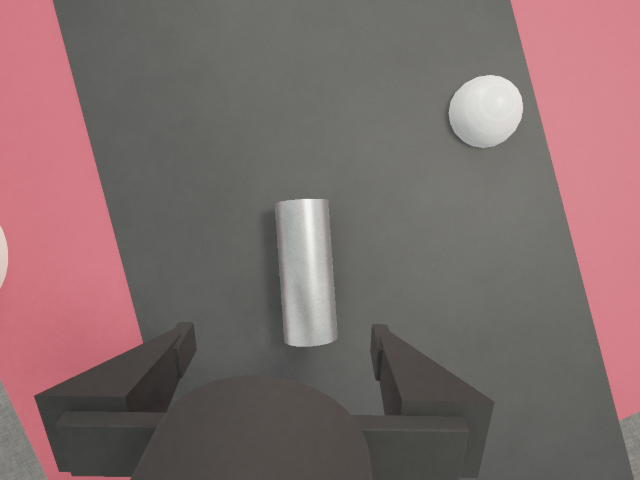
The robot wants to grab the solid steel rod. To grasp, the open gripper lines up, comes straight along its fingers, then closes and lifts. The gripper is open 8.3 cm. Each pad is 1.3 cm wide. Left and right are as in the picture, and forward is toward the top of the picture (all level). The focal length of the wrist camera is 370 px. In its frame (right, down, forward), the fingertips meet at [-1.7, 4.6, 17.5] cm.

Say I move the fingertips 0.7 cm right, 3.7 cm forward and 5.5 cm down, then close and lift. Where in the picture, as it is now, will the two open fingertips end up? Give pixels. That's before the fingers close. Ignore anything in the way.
[237, 253] and [371, 254]

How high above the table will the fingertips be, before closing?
1.9 cm

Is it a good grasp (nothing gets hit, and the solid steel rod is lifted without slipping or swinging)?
Yes.

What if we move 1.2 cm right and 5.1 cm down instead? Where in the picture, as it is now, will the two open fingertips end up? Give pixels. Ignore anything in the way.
[243, 313] and [378, 315]

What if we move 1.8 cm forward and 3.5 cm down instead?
[216, 288] and [362, 289]
